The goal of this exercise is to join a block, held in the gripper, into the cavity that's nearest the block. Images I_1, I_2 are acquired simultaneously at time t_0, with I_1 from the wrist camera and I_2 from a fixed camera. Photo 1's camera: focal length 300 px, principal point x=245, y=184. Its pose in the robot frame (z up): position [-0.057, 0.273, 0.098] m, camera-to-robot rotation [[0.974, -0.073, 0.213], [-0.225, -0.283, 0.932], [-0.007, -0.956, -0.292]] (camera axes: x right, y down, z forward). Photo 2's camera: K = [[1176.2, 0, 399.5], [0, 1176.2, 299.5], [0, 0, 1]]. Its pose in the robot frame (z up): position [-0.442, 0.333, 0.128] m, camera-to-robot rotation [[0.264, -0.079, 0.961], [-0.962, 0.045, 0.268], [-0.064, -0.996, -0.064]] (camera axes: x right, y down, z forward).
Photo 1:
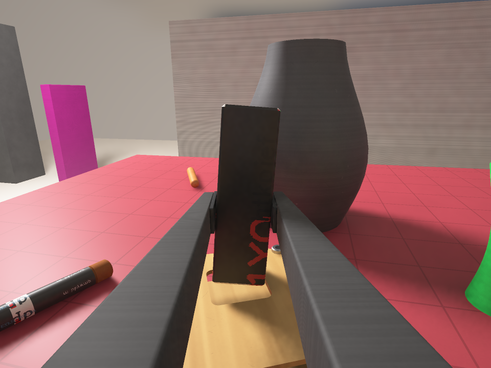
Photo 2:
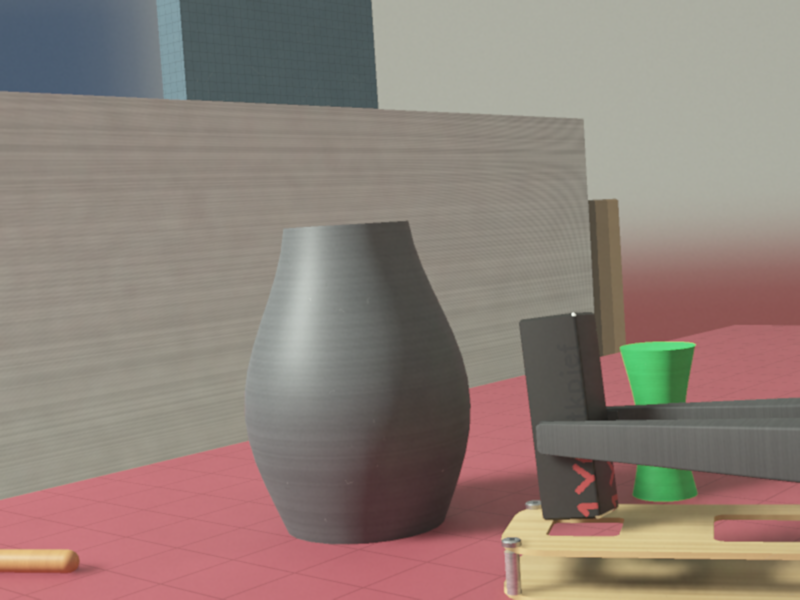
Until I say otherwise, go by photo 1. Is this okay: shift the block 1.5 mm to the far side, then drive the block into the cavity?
No. That move goes the wrong way. Swing the block's rear end 5° left and 6° to the near side, pivoting on its tip. Twist it 12° counterclockwise, as seen from its rear end. Shift the block 1.5 mm to the near side. Then guide it straight in.
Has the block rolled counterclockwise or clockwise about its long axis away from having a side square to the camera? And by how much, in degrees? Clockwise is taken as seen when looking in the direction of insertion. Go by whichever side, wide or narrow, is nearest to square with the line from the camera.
2° counterclockwise
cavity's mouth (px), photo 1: x=237, y=282
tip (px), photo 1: x=238, y=272
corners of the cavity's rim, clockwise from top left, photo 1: x=205, y=270, x=257, y=263, x=273, y=296, x=212, y=306
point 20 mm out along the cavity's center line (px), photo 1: x=236, y=241
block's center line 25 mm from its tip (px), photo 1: x=242, y=218
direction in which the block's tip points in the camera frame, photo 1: [-0.07, 0.98, 0.19]
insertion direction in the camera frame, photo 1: [0.01, 0.96, 0.29]
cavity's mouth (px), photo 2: x=585, y=526
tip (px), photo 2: x=581, y=514
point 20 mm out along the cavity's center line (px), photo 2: x=582, y=470
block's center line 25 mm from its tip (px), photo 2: x=572, y=443
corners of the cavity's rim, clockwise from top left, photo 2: x=554, y=517, x=625, y=517, x=619, y=536, x=544, y=535
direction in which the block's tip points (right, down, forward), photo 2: [0.12, 0.99, -0.05]
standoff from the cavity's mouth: 3.9 mm
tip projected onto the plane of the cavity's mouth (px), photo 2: x=581, y=525
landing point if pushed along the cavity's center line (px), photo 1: x=238, y=280
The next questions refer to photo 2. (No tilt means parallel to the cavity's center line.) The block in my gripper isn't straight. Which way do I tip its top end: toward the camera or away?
Toward the camera.
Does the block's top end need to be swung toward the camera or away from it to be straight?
The top end needs to be swung toward the camera.
